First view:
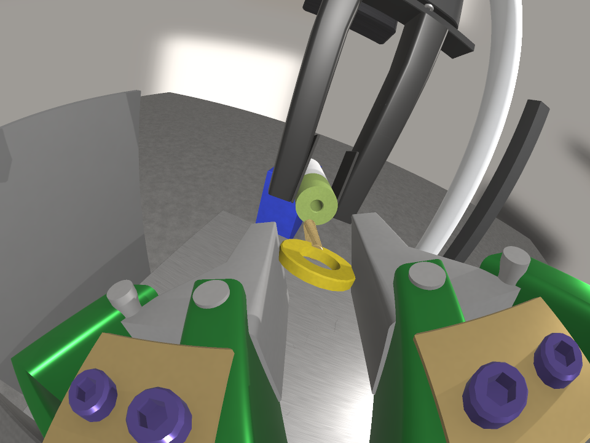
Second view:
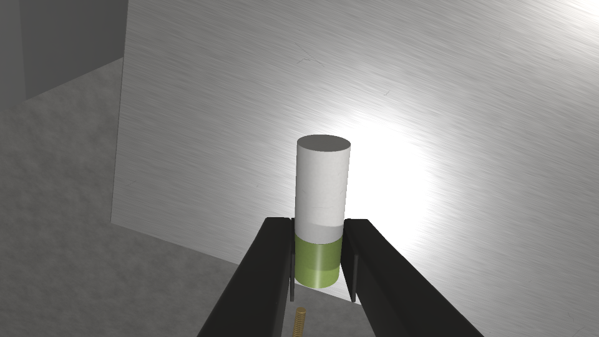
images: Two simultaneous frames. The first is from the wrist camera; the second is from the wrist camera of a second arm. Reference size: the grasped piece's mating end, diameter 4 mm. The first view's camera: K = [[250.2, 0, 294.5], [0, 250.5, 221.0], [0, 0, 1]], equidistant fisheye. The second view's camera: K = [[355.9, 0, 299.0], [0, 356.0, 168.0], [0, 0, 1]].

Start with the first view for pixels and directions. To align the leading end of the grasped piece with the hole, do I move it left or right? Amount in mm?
4.1 mm right
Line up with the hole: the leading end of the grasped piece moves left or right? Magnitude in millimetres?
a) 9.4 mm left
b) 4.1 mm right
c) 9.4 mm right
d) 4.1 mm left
b
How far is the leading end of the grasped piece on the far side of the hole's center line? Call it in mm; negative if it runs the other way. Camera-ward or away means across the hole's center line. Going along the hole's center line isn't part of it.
-2.4
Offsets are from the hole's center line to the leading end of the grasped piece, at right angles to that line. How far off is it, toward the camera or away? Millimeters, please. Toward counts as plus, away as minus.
+2.4 mm
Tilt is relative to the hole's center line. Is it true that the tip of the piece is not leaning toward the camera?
Yes
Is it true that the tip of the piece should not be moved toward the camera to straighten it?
No
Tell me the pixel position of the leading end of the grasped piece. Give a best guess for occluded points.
(309, 224)
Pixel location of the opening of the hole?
(316, 206)
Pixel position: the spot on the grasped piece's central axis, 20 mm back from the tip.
(313, 245)
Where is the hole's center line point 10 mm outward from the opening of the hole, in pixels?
(319, 217)
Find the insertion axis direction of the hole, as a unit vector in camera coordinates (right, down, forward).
[-0.03, -0.45, 0.89]
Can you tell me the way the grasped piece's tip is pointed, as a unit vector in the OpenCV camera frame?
[0.00, -0.25, 0.97]
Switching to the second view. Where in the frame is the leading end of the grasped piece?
(301, 309)
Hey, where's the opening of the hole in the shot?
(315, 272)
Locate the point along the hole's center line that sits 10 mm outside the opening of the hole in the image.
(314, 293)
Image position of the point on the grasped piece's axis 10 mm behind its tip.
(297, 332)
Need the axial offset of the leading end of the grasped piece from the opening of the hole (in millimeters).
18.4
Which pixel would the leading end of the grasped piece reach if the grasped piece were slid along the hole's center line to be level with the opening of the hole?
(303, 271)
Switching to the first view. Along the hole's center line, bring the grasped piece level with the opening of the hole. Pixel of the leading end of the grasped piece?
(305, 203)
